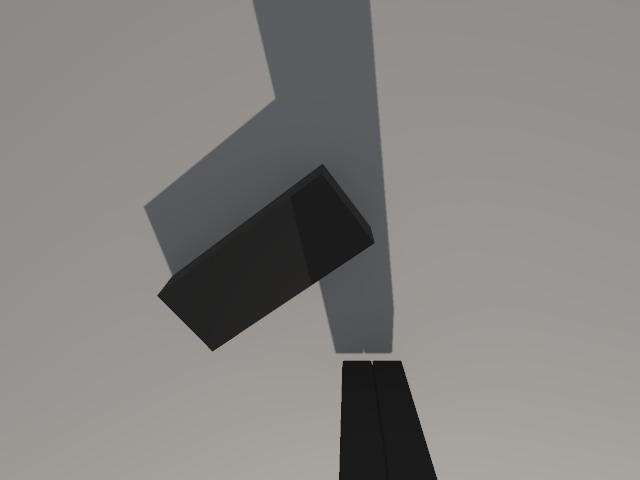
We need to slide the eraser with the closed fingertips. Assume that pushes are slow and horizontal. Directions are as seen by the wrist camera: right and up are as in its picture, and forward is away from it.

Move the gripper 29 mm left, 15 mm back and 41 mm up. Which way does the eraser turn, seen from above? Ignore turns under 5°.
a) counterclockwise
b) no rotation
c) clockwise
a

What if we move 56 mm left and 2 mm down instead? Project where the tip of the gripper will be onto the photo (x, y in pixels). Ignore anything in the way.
(175, 390)

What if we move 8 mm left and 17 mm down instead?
(344, 443)

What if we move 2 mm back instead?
(372, 384)

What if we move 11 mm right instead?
(409, 382)
